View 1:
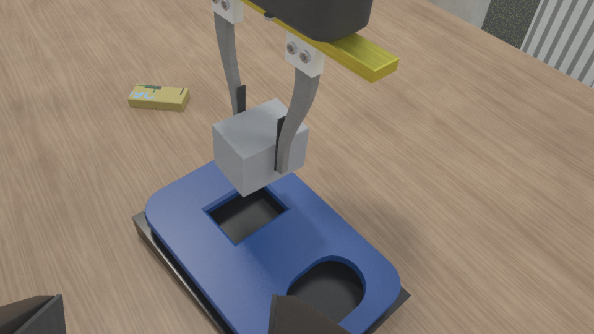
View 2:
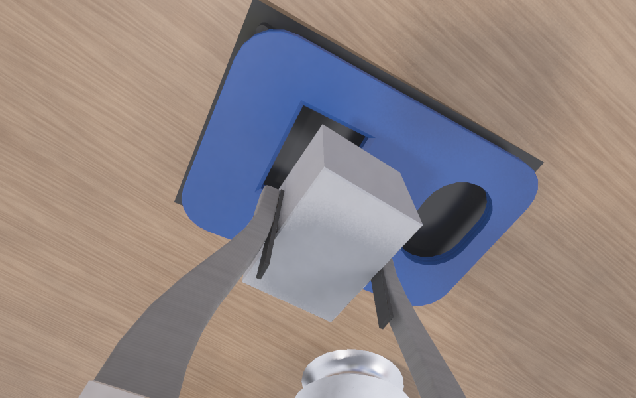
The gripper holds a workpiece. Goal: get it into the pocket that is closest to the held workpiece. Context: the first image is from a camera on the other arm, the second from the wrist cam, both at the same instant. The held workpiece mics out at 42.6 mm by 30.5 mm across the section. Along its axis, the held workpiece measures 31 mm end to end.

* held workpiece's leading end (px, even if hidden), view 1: (259, 165)
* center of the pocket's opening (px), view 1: (247, 208)
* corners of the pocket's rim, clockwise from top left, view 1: (205, 209), (258, 177), (288, 206), (235, 242)
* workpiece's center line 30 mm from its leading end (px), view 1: (260, 127)
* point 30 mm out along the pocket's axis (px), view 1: (249, 179)
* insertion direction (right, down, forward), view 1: [-0.11, 0.64, 0.76]
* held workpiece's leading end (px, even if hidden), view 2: (325, 197)
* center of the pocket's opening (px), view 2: (312, 166)
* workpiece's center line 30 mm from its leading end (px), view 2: (327, 252)
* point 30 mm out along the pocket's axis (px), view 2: (315, 202)
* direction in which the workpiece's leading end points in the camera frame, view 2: [0.00, -0.50, 0.87]
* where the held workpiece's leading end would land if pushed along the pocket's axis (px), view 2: (320, 152)
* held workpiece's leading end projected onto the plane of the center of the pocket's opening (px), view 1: (256, 202)

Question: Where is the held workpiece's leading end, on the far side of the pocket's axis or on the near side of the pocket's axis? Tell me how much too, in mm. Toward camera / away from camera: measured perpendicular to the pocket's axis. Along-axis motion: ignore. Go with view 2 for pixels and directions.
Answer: near side, 6.2 mm

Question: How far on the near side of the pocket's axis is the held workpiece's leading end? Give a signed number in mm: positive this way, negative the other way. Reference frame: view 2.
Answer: 6.2

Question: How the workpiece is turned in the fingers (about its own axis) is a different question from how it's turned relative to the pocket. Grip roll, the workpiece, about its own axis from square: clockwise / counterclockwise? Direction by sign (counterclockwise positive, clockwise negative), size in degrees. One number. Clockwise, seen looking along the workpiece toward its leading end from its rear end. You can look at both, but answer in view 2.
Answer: -5

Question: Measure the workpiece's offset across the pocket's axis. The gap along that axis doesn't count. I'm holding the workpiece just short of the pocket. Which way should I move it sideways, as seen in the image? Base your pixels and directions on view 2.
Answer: Left.

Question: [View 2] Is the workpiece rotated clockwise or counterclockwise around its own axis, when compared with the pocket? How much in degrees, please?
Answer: clockwise, 5 deg

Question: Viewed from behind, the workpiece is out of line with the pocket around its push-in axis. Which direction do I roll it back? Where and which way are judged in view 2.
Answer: Counterclockwise

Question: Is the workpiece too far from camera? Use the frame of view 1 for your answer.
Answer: Yes

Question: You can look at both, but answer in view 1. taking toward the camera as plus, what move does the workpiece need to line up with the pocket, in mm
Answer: +4.9 mm

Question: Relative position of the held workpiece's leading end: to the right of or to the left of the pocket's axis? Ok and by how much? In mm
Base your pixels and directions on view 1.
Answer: right, 5.4 mm

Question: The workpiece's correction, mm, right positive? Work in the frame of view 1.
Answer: -5.4 mm
